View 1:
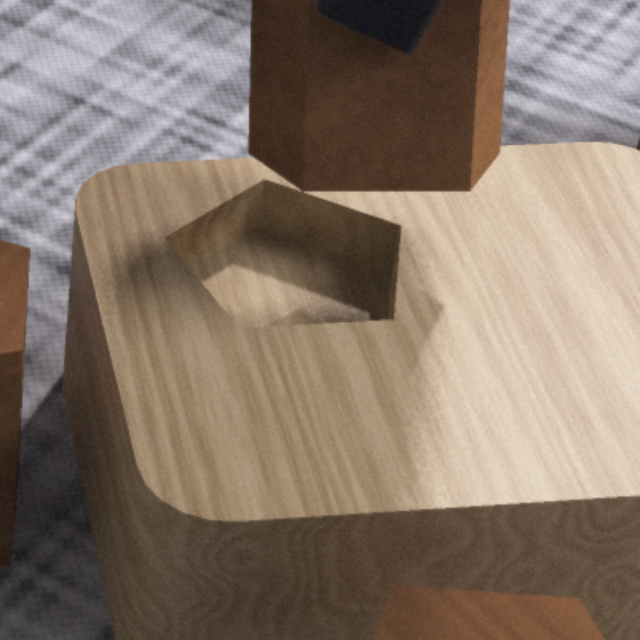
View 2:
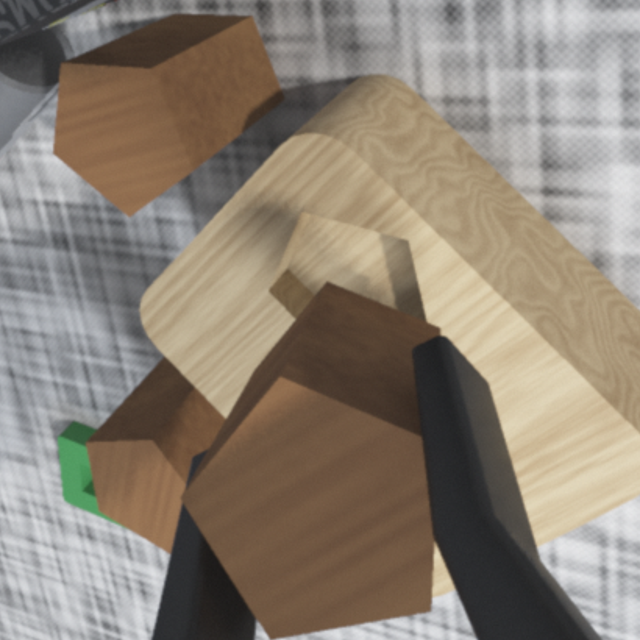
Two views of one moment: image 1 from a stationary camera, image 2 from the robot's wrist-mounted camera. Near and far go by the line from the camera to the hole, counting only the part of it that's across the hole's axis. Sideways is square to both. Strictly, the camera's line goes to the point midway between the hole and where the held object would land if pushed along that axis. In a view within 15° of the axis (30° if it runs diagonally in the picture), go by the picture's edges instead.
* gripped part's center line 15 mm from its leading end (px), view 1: (381, 54)
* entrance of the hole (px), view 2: (348, 291)
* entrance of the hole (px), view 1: (292, 256)

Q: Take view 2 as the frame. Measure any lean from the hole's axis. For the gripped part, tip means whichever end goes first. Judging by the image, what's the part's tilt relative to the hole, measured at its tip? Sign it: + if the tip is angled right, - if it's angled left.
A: -5°

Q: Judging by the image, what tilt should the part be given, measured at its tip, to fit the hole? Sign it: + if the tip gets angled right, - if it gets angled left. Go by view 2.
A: 5°

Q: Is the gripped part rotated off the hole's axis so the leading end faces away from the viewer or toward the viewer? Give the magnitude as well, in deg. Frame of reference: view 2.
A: away, 21°

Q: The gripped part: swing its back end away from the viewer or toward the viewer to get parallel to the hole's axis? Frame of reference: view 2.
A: away
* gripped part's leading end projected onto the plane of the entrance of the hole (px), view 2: (383, 327)

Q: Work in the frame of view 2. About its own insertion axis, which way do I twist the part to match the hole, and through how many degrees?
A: Counterclockwise, through 12 degrees.

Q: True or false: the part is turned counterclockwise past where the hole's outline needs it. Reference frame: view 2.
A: False
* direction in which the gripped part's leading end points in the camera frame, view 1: [0.03, 0.94, 0.35]
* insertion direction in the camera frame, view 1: [-0.02, 0.74, 0.67]
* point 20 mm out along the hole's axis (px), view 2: (307, 354)

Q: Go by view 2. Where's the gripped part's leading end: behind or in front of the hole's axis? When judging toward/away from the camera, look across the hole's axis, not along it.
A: behind

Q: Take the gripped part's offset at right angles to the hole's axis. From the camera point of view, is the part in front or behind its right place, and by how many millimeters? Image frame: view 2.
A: Behind, 3 mm

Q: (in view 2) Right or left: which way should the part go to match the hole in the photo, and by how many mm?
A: Left, 9 mm
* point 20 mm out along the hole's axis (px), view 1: (311, 140)
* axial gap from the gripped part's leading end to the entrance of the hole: 16 mm
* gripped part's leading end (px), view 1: (376, 163)
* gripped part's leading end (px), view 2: (354, 379)
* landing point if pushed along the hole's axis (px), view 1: (359, 253)
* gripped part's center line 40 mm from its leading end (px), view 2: (319, 509)

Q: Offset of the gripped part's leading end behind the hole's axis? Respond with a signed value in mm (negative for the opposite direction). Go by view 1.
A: 3

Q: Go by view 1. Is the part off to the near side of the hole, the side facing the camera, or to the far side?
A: far
